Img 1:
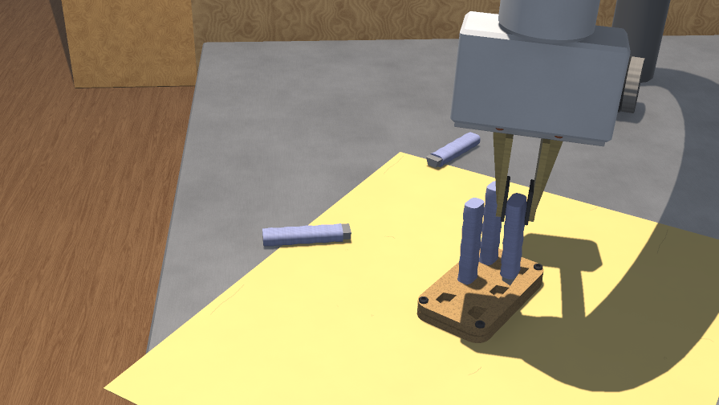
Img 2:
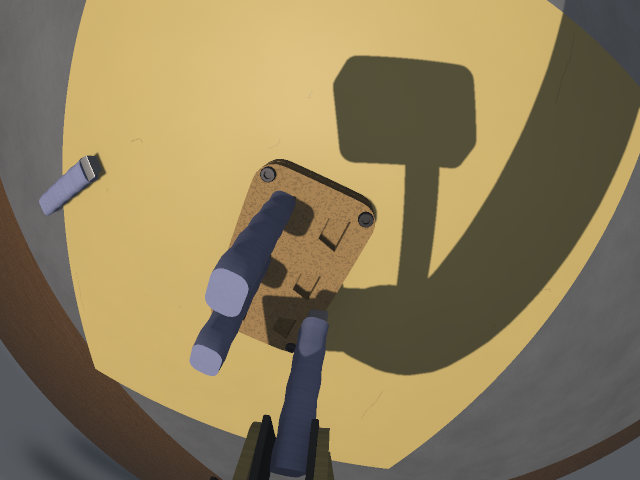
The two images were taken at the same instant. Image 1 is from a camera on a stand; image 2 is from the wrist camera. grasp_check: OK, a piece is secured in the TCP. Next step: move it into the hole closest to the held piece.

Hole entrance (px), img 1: [498, 290]
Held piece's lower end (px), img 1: [509, 278]
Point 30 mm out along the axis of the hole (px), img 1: [502, 253]
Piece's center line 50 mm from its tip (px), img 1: [514, 220]
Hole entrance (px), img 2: [305, 285]
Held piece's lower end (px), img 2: [315, 317]
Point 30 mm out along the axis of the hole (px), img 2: [294, 328]
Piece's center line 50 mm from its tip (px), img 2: [295, 427]
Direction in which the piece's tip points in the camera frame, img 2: [0.12, -0.57, 0.81]
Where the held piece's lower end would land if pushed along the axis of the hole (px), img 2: [319, 297]
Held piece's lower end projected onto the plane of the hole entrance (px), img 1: [507, 296]

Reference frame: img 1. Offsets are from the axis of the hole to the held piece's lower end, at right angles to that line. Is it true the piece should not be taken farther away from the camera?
No

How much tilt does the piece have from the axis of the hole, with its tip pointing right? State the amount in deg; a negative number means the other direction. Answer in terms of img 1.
1

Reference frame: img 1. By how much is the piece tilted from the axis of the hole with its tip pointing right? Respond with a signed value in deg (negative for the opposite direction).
1

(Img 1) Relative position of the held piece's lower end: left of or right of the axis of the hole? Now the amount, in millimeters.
Right, 6.4 mm

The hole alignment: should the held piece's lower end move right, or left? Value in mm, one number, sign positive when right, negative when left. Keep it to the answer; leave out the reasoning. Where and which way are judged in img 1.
-6.4

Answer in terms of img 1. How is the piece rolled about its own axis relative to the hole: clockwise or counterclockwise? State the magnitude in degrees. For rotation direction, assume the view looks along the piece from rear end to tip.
Counterclockwise, 4°

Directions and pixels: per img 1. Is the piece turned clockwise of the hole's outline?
No.

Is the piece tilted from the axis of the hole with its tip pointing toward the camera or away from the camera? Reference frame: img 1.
Away

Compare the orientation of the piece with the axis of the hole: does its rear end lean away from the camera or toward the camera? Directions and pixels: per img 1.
Toward
